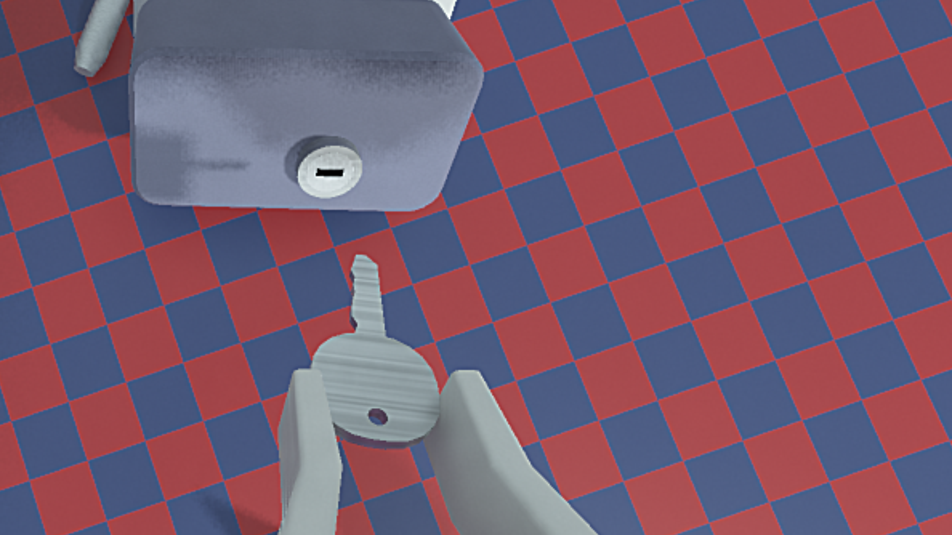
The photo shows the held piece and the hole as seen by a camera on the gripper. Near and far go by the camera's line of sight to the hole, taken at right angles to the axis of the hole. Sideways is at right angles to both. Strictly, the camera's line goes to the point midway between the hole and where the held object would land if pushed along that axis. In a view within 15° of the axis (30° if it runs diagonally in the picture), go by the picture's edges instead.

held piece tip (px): (359, 258)
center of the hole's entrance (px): (329, 172)
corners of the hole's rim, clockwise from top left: (317, 168), (344, 169), (342, 176), (315, 176)
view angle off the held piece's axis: 46°
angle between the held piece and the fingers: 9°
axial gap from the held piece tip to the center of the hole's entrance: 33.0 mm
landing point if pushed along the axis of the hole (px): (338, 182)
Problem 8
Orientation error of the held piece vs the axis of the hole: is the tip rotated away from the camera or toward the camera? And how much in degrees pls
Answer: toward, 1°
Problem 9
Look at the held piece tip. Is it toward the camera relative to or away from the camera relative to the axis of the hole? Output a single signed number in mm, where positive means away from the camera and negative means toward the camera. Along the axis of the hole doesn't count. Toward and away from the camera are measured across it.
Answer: +4.3
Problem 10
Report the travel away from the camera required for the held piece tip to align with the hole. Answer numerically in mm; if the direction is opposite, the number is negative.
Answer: -4.3
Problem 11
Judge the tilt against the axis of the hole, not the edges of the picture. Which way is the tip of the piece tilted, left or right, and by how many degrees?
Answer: Right, 7 degrees
